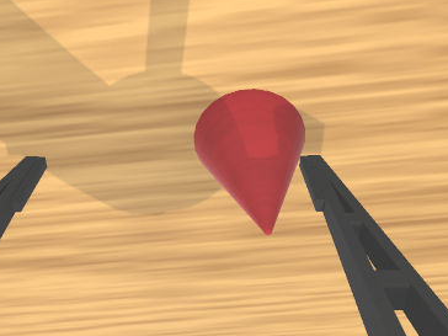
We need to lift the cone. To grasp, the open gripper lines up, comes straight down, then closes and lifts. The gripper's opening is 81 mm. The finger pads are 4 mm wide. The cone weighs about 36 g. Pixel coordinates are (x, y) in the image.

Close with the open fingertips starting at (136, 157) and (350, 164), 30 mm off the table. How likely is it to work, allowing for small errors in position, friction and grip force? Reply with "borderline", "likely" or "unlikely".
unlikely
